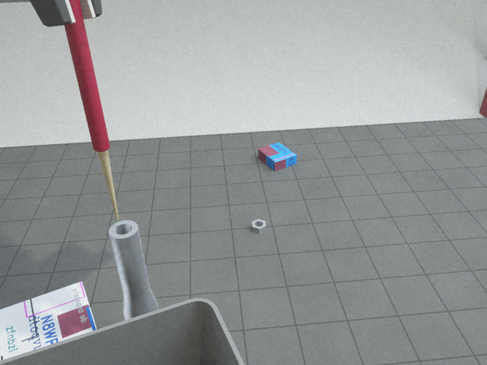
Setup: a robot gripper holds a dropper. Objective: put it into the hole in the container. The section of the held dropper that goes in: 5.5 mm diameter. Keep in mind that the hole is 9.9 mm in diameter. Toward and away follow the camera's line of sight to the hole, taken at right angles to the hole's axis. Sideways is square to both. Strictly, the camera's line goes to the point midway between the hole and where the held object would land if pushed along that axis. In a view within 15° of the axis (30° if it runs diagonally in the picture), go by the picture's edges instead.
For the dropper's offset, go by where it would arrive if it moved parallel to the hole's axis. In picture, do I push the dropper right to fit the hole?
Yes
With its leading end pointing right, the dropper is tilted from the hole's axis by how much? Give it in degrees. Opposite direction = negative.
0.0
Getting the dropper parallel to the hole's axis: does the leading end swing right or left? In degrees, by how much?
0.0°
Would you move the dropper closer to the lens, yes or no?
Yes
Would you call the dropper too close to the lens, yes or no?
No
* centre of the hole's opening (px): (123, 229)
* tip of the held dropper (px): (117, 219)
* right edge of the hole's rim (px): (131, 227)
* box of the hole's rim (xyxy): [114, 223, 132, 234]
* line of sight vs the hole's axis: 52.5°
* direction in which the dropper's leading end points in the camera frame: [0.02, 0.83, 0.56]
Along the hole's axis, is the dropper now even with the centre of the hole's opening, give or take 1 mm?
no
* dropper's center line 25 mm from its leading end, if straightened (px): (109, 183)
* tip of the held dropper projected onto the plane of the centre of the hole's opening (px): (119, 226)
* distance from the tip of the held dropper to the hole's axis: 3 mm
